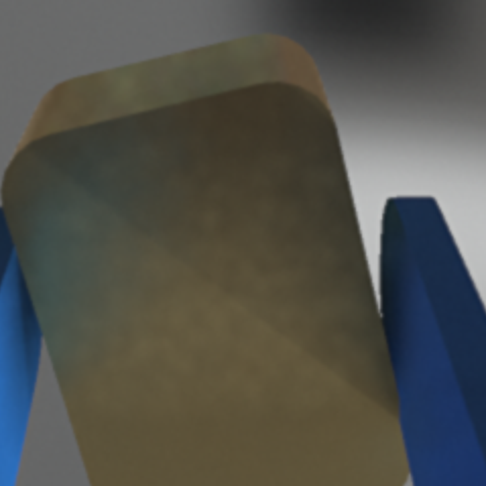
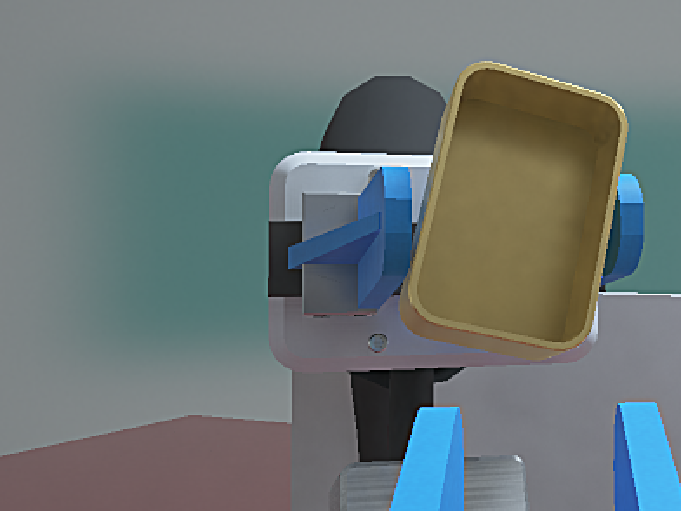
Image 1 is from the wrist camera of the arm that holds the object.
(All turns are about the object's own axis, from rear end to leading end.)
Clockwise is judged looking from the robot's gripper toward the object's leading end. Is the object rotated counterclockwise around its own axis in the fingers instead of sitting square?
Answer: Yes
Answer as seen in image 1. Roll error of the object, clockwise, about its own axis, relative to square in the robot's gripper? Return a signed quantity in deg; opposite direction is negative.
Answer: -13
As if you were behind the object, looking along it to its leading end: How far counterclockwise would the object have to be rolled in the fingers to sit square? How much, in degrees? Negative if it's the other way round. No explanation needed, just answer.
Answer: -13
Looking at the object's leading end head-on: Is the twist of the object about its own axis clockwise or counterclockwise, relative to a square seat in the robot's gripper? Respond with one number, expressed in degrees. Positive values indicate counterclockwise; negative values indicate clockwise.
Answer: -13
